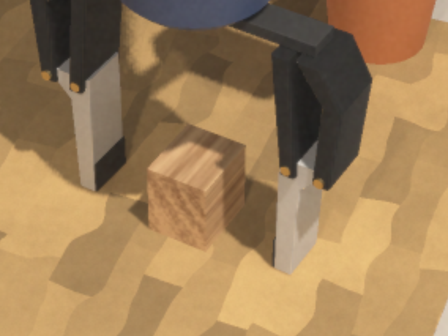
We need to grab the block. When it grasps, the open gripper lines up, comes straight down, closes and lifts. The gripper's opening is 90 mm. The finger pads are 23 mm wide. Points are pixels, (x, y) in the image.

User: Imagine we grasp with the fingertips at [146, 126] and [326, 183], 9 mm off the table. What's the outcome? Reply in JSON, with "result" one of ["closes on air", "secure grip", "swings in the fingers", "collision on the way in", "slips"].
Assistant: {"result": "closes on air"}
